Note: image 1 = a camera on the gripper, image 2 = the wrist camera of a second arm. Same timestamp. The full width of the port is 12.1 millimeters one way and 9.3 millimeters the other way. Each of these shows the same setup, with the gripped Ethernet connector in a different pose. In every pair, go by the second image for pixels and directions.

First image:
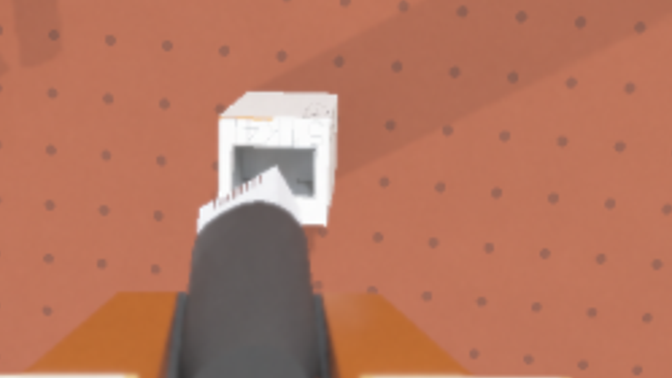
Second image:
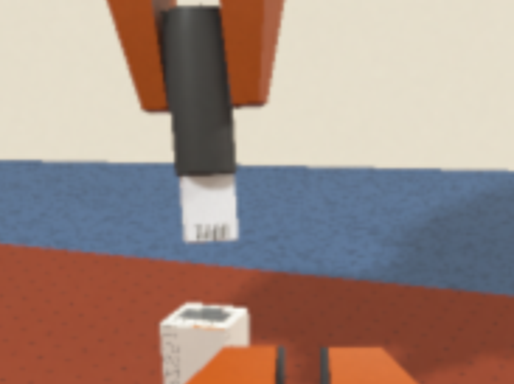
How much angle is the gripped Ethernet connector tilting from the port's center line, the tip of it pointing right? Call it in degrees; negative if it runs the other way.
1.2
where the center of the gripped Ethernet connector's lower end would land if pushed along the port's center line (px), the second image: (214, 313)

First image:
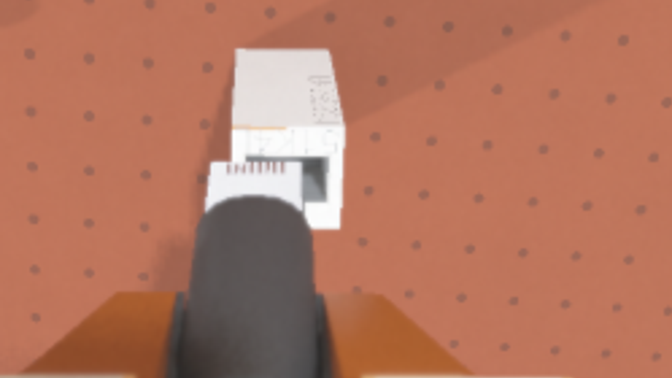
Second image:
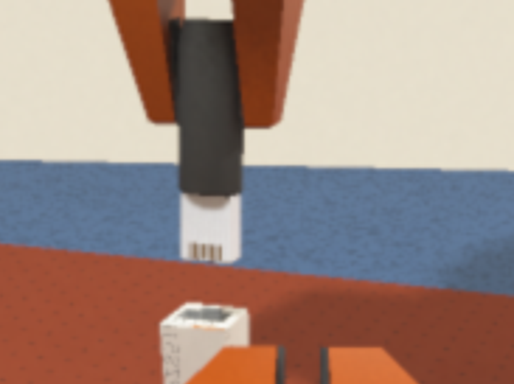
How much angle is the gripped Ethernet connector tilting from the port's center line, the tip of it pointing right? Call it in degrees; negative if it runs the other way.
-2.9
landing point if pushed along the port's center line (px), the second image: (214, 323)

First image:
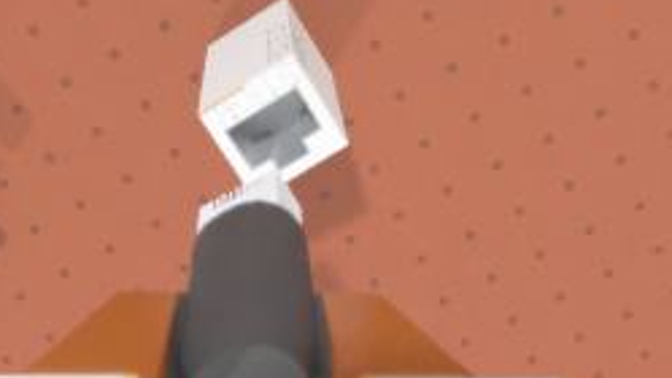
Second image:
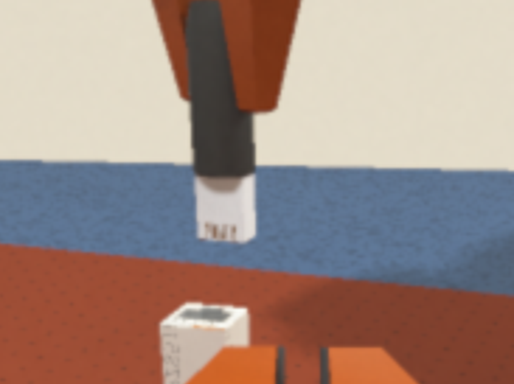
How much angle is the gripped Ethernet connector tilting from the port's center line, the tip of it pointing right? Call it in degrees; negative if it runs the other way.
0.0
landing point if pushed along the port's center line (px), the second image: (230, 314)

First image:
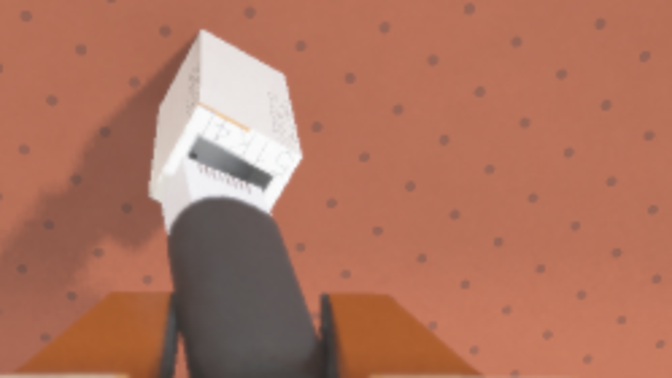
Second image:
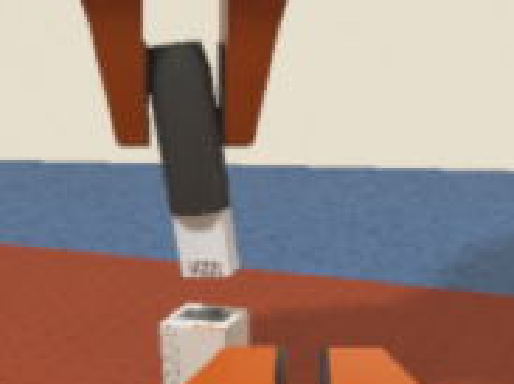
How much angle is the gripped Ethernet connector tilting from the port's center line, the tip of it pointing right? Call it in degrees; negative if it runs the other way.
6.2
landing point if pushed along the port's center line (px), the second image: (213, 317)
